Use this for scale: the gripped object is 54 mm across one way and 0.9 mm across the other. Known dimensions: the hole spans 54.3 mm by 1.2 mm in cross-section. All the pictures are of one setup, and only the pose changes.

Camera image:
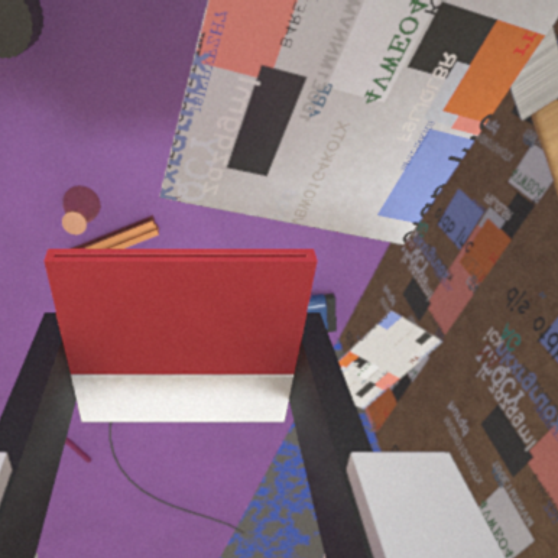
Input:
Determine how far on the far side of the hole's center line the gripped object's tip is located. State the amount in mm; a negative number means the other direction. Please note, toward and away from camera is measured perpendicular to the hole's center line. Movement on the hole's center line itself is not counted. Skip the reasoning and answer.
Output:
2.5
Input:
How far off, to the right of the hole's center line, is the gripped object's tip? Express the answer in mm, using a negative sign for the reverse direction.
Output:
22.0
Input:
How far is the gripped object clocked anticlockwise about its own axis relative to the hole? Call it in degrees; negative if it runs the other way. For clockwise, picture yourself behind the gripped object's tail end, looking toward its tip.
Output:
5
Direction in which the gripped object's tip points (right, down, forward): [-0.26, 0.67, 0.70]

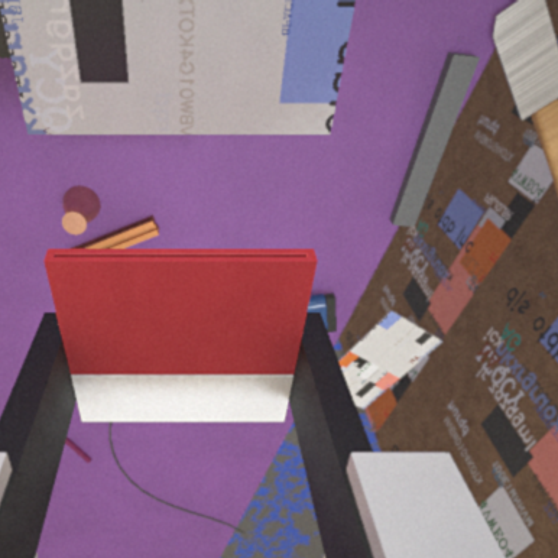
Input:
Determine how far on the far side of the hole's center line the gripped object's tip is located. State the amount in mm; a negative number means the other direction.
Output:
0.0
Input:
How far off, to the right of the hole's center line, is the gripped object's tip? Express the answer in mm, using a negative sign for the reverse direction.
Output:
0.0
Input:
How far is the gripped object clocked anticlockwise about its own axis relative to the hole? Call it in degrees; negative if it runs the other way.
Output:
0
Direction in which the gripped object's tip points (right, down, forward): [0.00, 0.71, 0.70]
